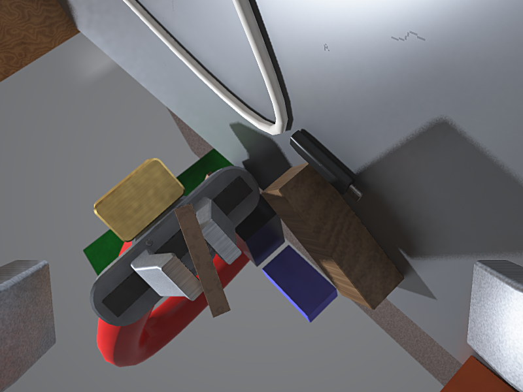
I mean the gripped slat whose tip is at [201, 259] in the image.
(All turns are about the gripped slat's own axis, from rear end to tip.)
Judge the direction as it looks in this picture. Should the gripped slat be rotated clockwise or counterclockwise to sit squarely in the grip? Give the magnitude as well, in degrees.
counterclockwise, 23°
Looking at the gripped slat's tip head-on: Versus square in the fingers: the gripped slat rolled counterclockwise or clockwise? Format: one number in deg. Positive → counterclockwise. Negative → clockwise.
-23
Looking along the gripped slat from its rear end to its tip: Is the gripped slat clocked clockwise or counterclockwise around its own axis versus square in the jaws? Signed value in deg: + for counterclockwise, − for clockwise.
23
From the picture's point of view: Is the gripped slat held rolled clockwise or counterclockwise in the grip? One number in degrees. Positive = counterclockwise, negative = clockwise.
-23
